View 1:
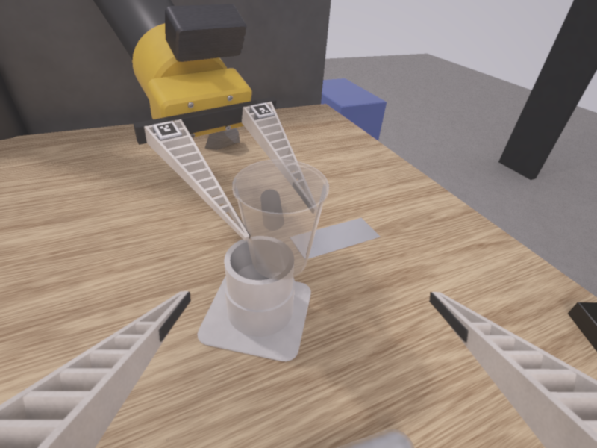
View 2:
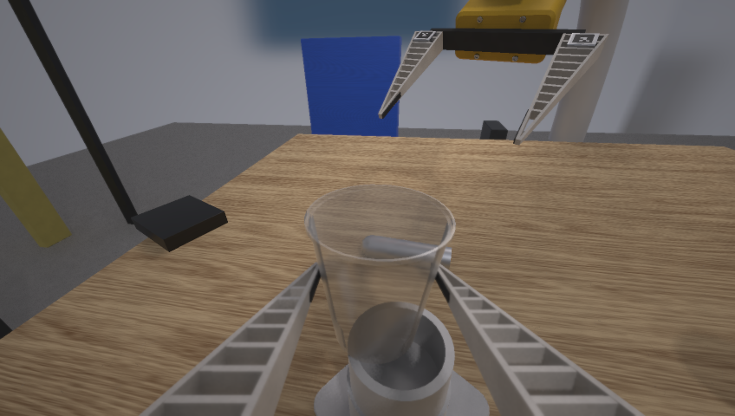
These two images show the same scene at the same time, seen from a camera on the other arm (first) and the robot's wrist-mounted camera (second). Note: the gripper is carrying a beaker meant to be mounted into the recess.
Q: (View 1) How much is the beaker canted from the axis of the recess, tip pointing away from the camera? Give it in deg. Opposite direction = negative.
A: 2.3
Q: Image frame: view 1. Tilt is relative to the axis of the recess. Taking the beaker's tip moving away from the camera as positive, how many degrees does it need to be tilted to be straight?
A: -2.3°
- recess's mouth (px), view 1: (259, 258)
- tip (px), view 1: (279, 258)
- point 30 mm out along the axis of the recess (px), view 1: (259, 229)
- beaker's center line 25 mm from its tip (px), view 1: (280, 235)
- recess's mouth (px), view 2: (400, 343)
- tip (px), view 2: (374, 325)
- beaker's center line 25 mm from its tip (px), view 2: (376, 292)
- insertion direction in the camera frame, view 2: [0.02, 0.87, 0.50]
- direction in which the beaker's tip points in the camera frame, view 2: [-0.02, 0.88, 0.47]
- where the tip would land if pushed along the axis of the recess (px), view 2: (374, 327)
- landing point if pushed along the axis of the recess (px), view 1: (279, 259)
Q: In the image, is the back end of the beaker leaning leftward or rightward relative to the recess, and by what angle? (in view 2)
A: Rightward, 1.8°
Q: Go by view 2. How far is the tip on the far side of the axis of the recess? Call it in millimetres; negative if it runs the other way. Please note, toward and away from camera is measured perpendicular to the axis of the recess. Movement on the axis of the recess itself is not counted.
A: 8.4
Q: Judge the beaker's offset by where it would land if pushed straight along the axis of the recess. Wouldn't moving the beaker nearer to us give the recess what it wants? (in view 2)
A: Yes
